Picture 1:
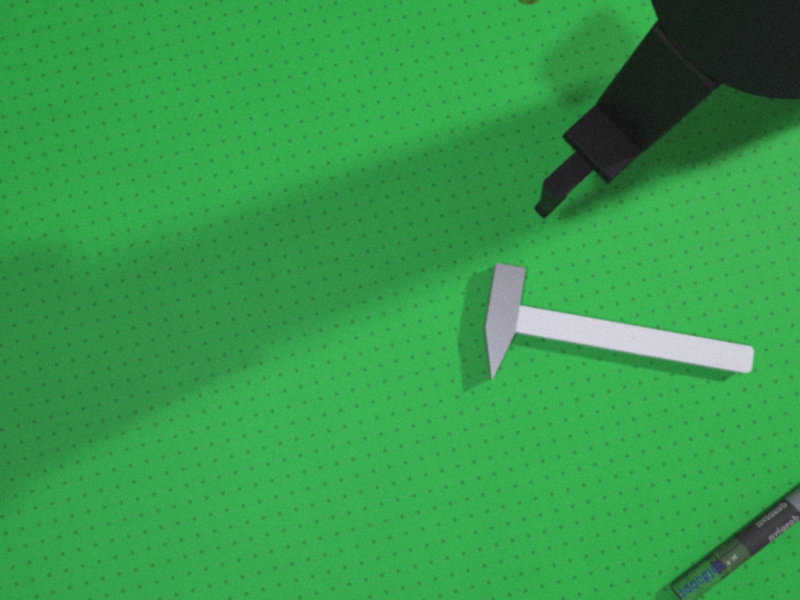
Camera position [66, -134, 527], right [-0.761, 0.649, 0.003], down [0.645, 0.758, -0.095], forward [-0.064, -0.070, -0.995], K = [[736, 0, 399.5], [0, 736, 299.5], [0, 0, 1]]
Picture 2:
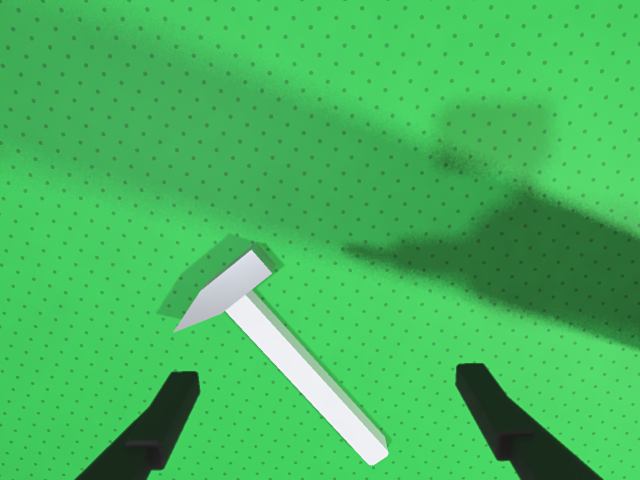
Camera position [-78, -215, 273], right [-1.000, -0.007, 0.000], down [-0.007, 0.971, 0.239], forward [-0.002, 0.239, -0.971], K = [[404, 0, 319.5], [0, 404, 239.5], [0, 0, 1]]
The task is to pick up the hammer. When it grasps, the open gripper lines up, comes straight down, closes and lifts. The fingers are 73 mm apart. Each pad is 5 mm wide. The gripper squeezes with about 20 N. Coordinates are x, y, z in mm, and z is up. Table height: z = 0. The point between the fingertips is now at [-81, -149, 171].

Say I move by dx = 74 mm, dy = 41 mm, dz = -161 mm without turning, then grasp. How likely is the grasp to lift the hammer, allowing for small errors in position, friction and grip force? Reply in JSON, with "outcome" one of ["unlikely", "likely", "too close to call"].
{"outcome": "likely"}

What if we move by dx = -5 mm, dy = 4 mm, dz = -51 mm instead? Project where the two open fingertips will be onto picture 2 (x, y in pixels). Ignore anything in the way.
[247, 319] and [425, 314]

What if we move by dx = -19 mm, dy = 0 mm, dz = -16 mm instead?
[272, 353] and [497, 347]

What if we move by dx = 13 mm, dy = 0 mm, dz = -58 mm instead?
[208, 302] and [379, 297]

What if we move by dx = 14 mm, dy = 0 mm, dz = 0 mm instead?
[152, 381] and [407, 374]

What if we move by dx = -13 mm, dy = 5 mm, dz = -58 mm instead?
[268, 315] and [439, 310]

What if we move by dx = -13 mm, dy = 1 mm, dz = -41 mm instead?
[265, 322] and [455, 316]

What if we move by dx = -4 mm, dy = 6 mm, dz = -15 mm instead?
[227, 373] and [452, 367]
